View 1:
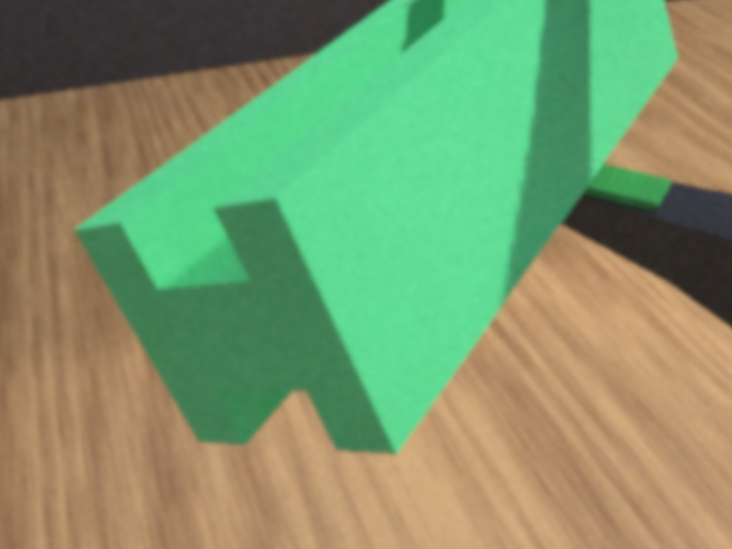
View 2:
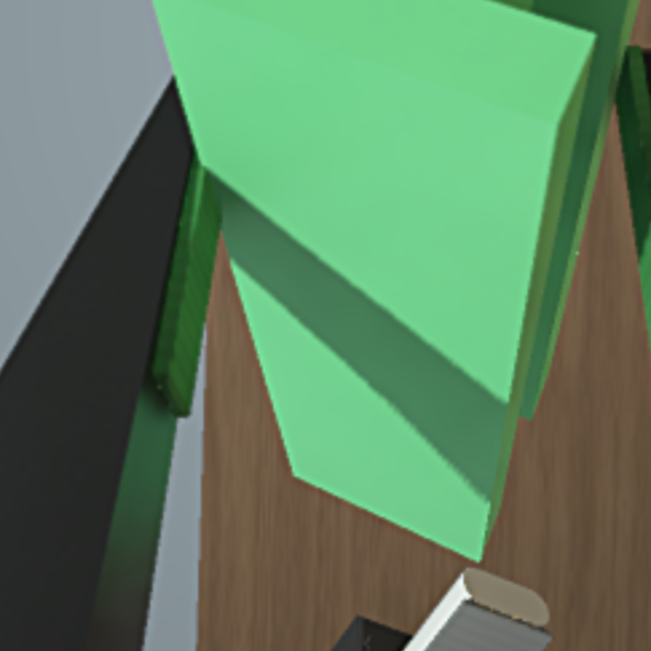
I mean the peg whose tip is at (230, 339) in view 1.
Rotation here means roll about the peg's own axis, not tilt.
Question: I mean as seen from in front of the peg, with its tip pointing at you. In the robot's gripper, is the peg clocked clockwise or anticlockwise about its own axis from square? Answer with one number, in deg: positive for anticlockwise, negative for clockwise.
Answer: +23
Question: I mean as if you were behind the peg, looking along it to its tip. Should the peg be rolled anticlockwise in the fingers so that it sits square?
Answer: yes
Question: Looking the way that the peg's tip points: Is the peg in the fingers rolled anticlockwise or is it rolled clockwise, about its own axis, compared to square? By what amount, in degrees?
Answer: 23° clockwise
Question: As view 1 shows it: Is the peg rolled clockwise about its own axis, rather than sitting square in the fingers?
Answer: no
